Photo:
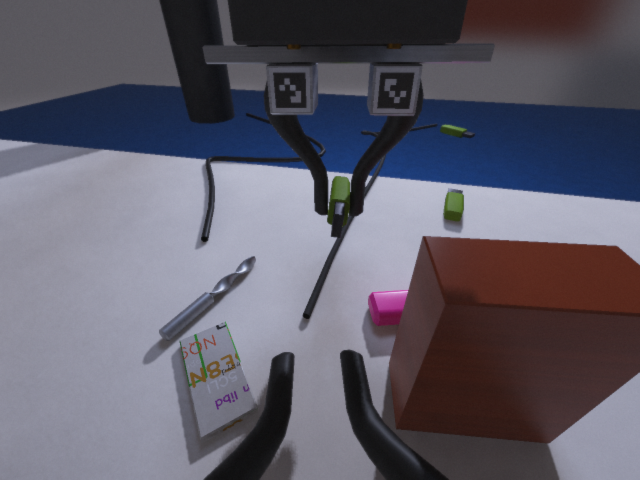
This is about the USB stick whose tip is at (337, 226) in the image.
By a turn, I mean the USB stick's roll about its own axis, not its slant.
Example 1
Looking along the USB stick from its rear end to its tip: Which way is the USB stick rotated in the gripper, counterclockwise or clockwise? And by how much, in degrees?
7 deg counterclockwise
